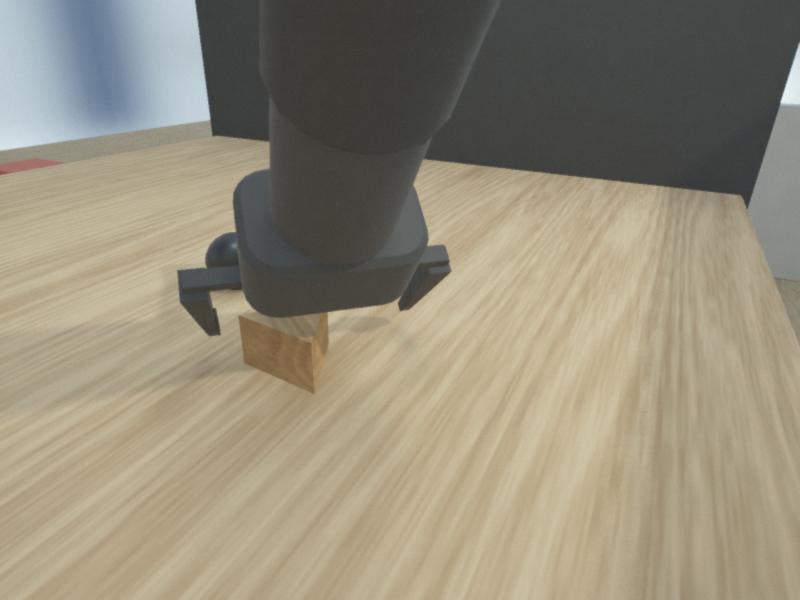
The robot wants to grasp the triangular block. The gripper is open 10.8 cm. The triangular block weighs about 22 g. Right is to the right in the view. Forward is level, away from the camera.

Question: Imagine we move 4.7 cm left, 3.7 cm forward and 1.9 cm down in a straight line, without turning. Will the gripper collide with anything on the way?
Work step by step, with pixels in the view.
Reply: Path of the gripper's tip: (313, 318) to (254, 317)
Height above the table: 1.5 cm to -0.4 cm
After 4.6 cm, a finger hits the table at (351, 310).
Answer: Yes.
